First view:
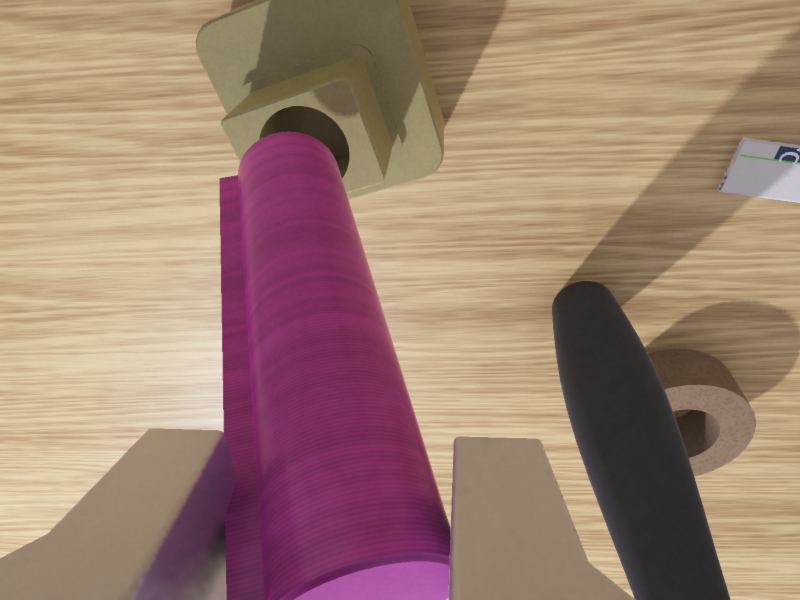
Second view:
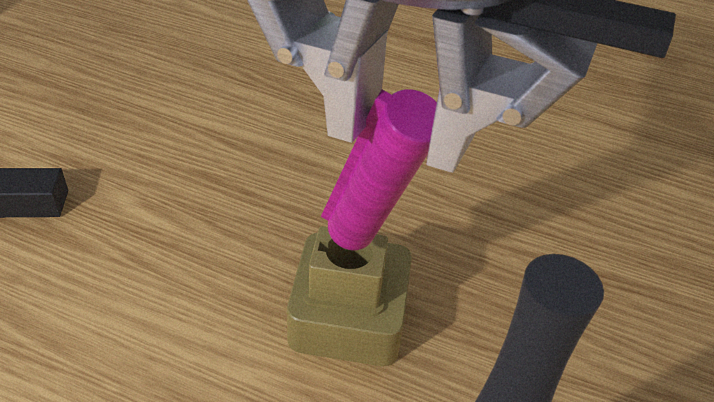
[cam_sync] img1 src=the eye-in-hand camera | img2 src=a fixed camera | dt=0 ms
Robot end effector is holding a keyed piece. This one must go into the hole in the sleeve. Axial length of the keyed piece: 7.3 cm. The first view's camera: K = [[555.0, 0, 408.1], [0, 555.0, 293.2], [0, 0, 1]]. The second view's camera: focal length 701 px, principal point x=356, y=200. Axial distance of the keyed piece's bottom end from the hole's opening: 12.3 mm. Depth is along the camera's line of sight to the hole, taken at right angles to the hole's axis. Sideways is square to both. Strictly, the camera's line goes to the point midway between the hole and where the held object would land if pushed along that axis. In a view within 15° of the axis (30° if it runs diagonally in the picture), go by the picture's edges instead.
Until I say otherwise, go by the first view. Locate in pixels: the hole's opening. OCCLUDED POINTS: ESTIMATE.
x=304, y=152
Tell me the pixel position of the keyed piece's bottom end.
x=289, y=176
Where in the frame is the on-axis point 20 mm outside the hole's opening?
x=279, y=194
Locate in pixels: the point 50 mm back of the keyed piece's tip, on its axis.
x=330, y=397
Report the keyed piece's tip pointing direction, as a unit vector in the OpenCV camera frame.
[-0.25, -0.67, 0.70]
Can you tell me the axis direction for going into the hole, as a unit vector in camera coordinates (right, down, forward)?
[0.06, -0.57, 0.82]
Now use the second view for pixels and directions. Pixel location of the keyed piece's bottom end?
x=351, y=228
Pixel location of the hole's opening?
x=349, y=250
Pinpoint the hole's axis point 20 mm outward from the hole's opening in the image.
x=352, y=213
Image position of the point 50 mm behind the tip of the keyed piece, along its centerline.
x=391, y=157
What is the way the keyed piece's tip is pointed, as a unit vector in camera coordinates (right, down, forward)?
[-0.25, 0.47, 0.85]
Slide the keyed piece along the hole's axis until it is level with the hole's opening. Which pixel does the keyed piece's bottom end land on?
x=349, y=250
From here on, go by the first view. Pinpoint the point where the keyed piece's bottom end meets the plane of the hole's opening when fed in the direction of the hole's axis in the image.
x=303, y=152
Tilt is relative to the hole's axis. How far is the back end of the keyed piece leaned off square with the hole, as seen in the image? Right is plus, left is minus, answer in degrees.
20°
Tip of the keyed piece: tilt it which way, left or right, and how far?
20° to the right
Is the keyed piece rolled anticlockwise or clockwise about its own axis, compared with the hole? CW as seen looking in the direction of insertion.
Clockwise
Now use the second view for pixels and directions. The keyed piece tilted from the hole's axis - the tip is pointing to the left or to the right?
Left
